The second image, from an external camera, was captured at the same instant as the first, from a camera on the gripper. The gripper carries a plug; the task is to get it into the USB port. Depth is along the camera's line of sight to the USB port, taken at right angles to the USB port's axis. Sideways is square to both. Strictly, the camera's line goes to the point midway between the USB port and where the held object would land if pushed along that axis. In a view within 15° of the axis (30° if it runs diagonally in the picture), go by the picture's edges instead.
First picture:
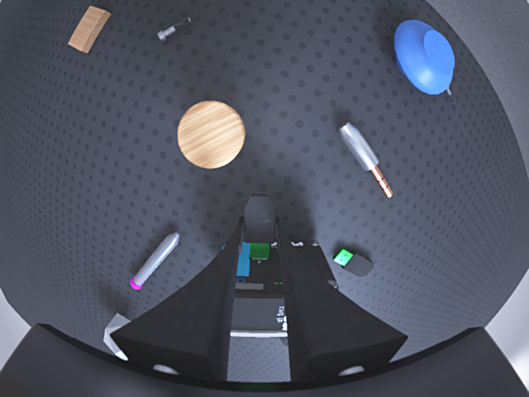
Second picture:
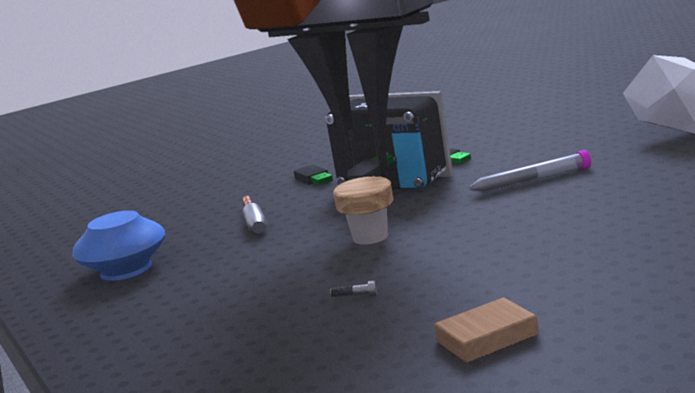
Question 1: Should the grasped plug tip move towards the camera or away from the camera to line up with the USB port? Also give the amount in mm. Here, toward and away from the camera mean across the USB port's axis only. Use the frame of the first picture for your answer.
away, 3 mm
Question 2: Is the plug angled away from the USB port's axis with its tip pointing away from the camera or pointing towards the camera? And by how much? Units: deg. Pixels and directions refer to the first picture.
0°
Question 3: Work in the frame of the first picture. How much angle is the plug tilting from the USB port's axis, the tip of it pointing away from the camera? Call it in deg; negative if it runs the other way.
0
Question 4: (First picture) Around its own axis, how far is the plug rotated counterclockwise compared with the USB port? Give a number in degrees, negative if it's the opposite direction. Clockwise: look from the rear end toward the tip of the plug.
0
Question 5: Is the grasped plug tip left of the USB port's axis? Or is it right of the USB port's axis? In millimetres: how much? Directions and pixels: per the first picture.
0 mm
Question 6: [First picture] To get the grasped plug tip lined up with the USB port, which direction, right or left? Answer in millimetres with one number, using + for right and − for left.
0
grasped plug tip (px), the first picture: (259, 256)
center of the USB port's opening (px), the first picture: (259, 257)
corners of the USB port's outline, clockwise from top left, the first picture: (250, 255), (268, 255), (269, 259), (249, 259)
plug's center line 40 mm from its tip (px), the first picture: (259, 196)
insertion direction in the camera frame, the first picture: [-0.02, 0.94, 0.34]
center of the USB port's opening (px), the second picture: (388, 160)
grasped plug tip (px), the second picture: (385, 158)
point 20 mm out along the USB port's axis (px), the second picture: (373, 170)
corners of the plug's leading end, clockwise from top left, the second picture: (377, 155), (393, 155), (394, 161), (378, 161)
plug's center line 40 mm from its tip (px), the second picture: (356, 178)
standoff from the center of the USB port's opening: 2 mm
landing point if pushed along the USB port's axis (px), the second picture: (387, 157)
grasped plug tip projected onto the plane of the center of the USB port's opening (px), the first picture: (259, 259)
